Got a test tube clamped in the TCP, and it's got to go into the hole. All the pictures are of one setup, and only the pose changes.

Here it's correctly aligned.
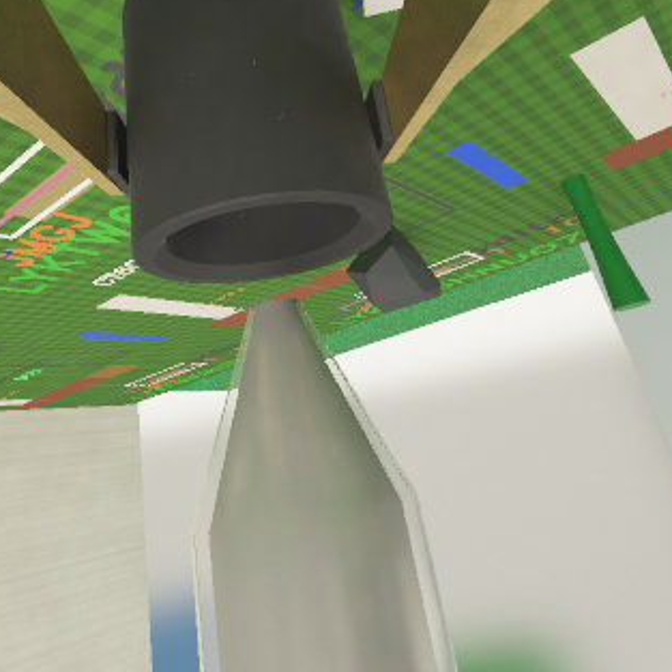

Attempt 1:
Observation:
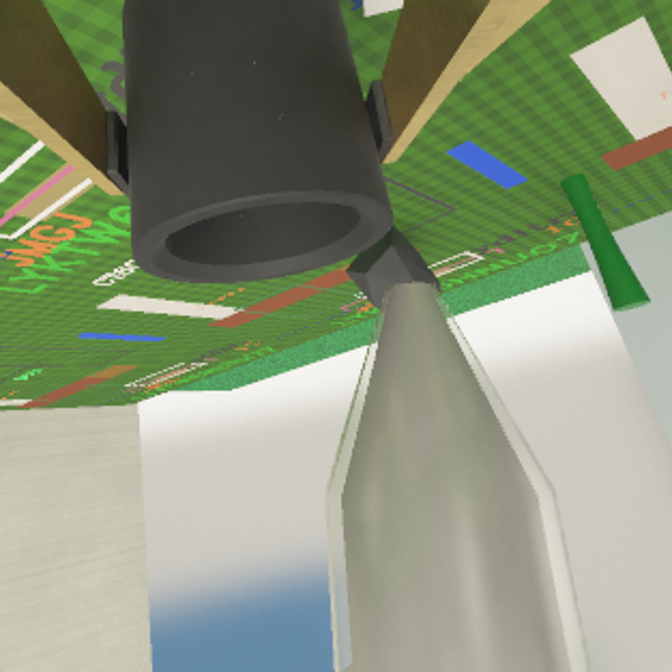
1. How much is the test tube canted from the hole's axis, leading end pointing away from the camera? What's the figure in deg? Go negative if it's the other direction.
-1

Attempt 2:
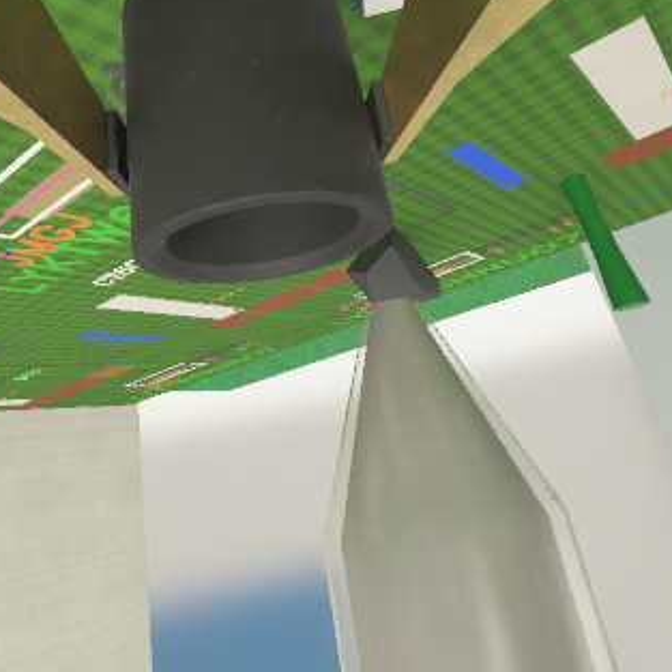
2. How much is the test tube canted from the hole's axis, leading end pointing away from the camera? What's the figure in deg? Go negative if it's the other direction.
1
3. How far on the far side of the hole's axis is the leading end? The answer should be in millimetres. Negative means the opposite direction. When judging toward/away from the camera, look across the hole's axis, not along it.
-1.7

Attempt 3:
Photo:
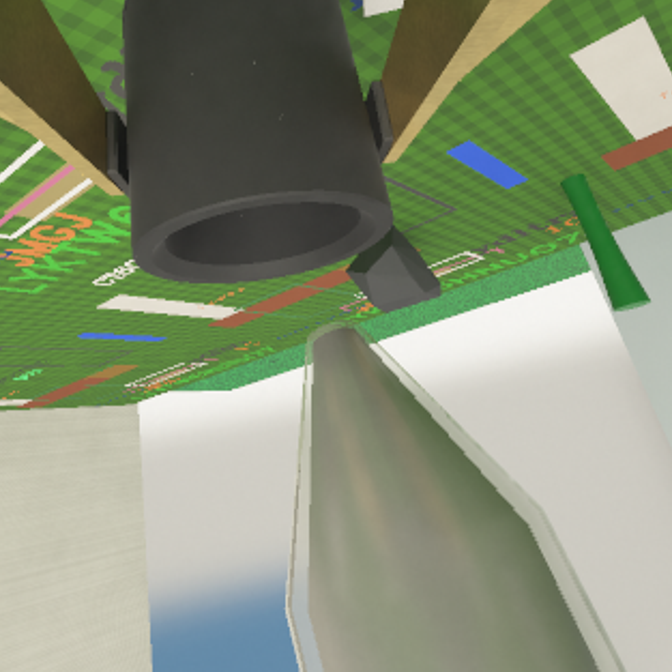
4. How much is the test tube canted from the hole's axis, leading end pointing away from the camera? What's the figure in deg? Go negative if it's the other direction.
13
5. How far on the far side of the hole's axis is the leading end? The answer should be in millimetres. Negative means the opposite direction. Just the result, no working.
-5.6

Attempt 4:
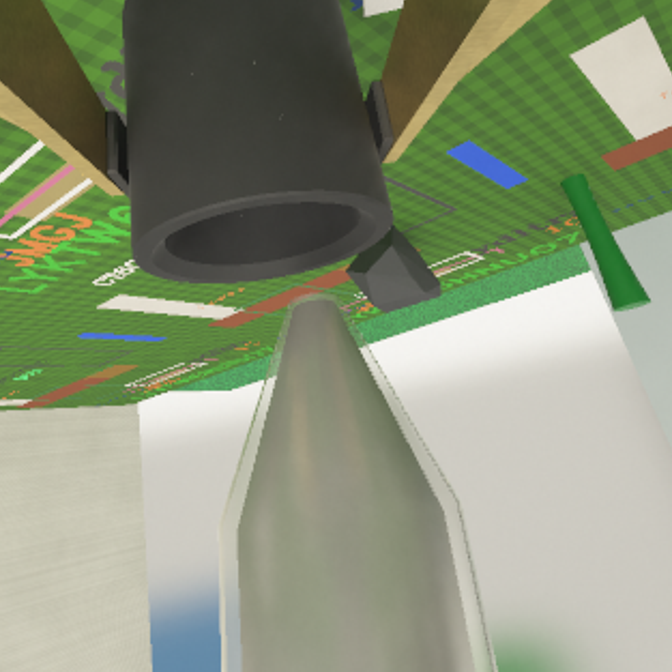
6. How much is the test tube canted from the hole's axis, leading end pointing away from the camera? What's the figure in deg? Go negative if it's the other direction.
6
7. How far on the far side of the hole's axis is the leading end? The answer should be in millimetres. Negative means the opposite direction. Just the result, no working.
-1.9

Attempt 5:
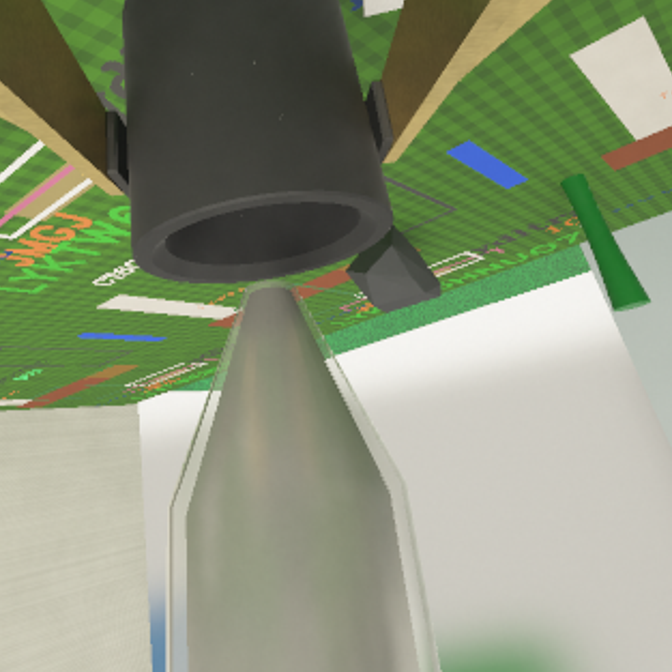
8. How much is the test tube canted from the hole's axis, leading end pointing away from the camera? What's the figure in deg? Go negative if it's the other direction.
5
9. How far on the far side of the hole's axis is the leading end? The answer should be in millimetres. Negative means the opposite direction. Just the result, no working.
-2.3

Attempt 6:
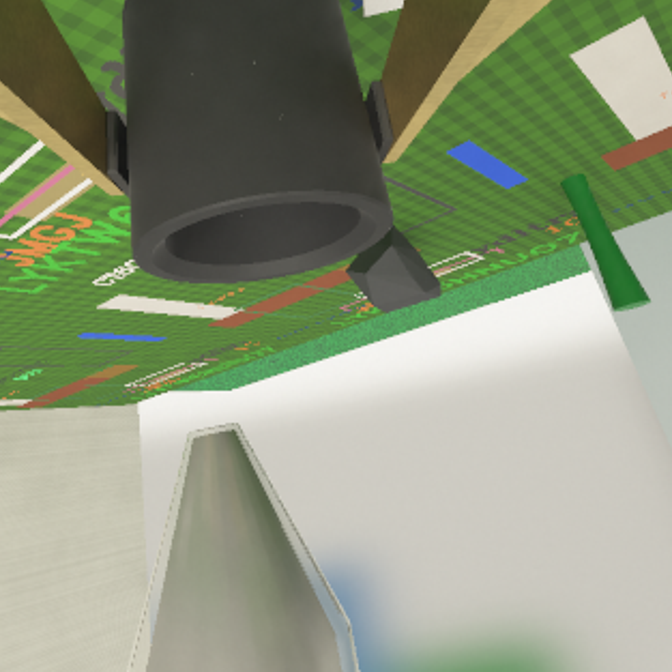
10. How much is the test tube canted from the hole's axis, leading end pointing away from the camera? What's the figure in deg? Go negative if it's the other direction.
-1
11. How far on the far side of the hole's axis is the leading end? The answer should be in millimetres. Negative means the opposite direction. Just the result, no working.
8.3

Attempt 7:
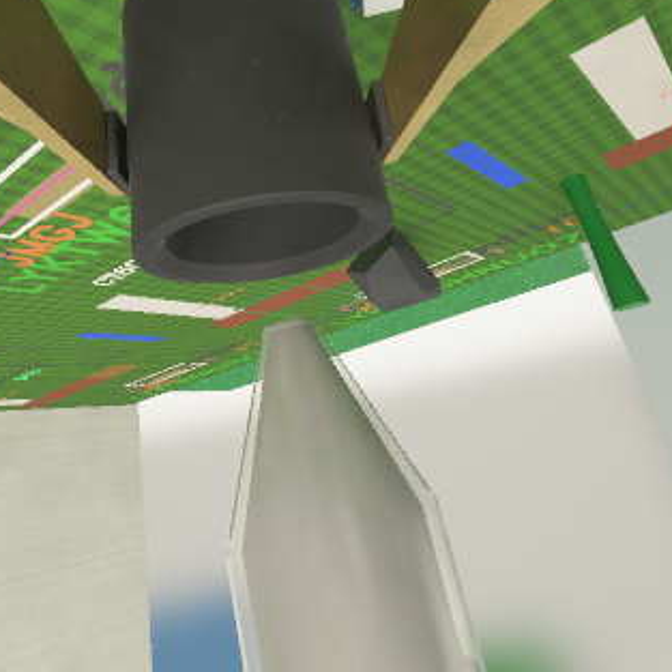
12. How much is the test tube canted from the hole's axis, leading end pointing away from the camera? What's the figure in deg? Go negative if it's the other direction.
-6
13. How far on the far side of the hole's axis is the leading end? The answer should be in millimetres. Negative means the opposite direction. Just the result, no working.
2.4
